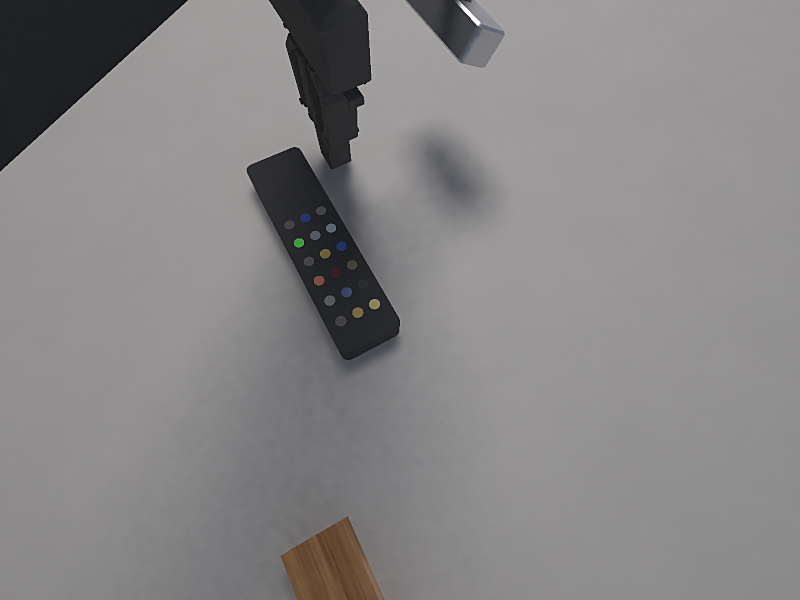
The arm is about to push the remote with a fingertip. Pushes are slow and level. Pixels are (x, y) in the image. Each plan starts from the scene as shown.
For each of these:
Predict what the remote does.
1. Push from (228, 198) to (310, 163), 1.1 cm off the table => It slides, and turns clockwise by about 30° (seen from above).
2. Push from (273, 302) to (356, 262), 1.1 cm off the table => It slides, and turns counterclockwise by about 30° (seen from above).
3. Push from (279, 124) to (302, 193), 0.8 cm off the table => It slides along with almost no turn.
